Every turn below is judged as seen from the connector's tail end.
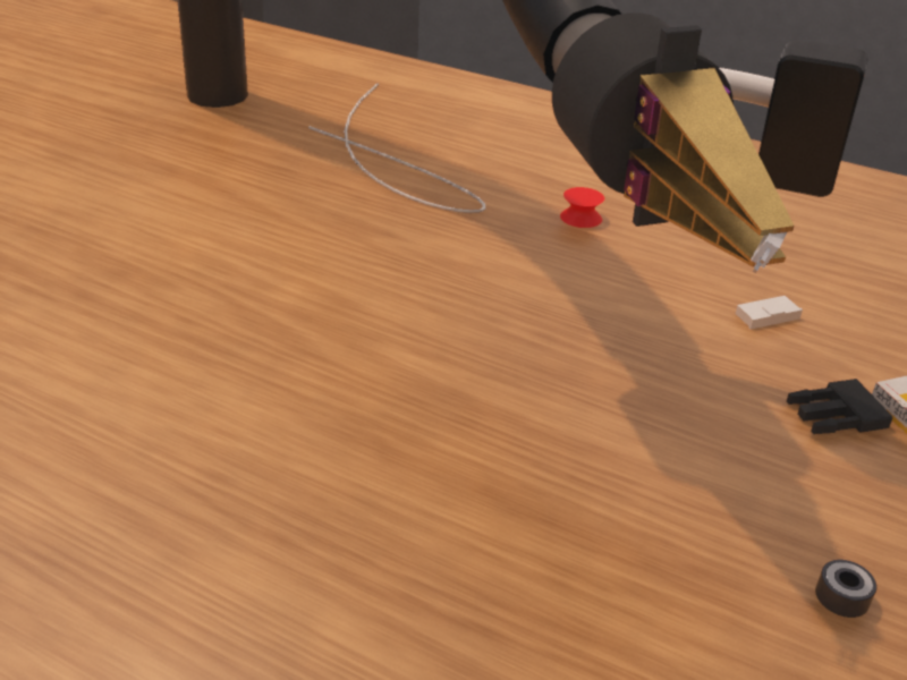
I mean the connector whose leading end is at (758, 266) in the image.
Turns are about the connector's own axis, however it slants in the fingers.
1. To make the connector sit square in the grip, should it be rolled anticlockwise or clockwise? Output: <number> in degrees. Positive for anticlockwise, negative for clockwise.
-20.2
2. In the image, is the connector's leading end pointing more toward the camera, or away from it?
toward
